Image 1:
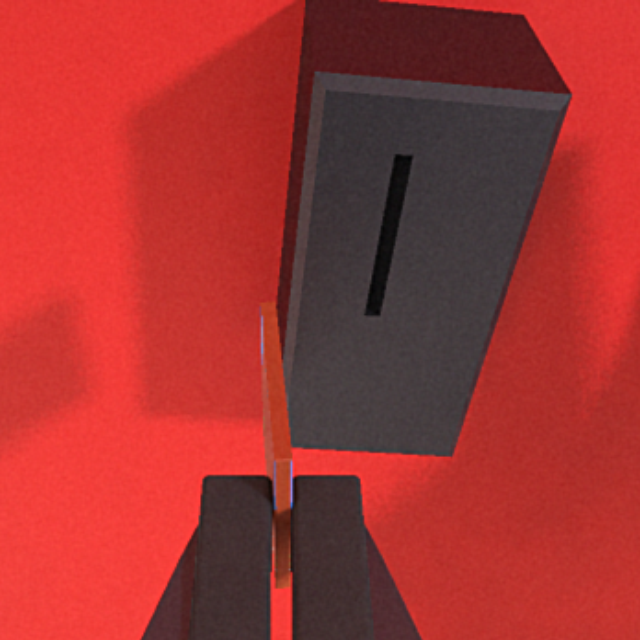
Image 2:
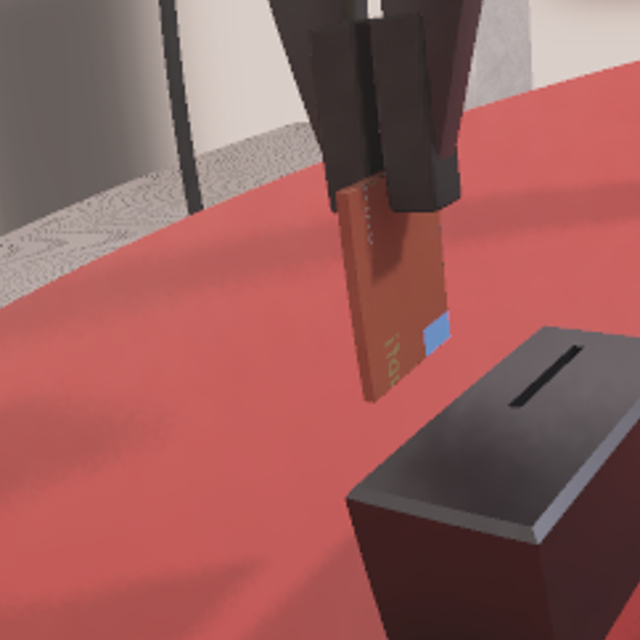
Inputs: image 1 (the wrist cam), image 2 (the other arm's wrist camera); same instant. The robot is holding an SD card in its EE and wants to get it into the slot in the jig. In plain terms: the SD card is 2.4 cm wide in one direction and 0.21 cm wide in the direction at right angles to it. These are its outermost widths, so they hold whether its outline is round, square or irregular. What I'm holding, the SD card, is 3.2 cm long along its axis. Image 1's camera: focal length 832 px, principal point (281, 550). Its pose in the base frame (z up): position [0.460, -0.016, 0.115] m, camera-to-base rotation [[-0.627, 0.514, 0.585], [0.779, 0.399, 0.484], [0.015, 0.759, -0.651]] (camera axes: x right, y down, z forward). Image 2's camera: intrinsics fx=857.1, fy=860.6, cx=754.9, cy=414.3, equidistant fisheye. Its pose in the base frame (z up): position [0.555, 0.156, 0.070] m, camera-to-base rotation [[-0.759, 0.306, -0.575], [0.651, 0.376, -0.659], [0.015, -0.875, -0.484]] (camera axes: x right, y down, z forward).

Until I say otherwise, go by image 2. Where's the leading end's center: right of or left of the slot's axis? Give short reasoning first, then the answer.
Leading end at (409, 367), slot at (548, 374)
Gap along the axis ≈ 7.7 mm
Pushed straight in, it lands at (417, 410)
Its miss has a component of 134.8 px left
Scale that way ≈ 5.9 px/mm
Offset = 134.8 / 5.9 = 22.8 mm
So: Left
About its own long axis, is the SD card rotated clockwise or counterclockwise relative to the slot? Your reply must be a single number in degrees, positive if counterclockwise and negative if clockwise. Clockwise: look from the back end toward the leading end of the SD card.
5
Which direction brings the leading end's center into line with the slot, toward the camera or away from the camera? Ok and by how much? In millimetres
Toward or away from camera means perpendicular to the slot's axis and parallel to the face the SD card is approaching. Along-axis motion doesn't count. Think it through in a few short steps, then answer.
Image 2: leading end at (409, 367), slot at (548, 374)
Image 1: leading end at (268, 371), slot at (386, 241)
Let g be the gap along the axis, d the offset away from image 2's camera, and s the offset to the right in image 2
s ≈ -22.8 mm
In image 2 it looks 3.6 mm out along the axis: 0.9 g + 0.43 d + 0.04 s = 3.6
In image 1 it looks 13.7 mm out along the axis: 0.5 g - 0.84 d - 0.23 s = 13.7
Solving: g = 7.6 mm, d = -5.5 mm
So: 5.5 mm away
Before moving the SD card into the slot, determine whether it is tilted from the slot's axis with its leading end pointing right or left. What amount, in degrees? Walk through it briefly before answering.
Leading end at (409, 367)
20 mm back along its center line: (396, 247)
If it were straight, that would be at (390, 247)
The difference has a component of 5.5 px right
At about 6.5 px/mm, that's 5.5 / 6.5 = 0.8 mm
Its back end leans asin(0.8 / 20) = 2° that way, so its leading end points left
So: 2° left
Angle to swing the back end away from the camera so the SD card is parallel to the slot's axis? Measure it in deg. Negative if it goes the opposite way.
2
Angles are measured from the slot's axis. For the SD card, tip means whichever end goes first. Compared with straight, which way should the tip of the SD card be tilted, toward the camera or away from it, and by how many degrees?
Toward the camera, 2°
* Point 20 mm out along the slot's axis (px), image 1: (402, 324)
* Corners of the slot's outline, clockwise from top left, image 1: (394, 153), (413, 155), (380, 316), (364, 315)
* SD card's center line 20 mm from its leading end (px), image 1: (277, 463)
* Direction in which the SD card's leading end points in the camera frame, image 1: [-0.07, -0.76, 0.65]
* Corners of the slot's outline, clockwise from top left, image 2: (506, 406), (573, 345), (585, 347), (520, 408)
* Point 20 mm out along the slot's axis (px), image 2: (537, 263)
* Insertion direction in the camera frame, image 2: [-0.01, 0.87, 0.48]
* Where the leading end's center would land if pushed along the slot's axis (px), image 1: (268, 340)
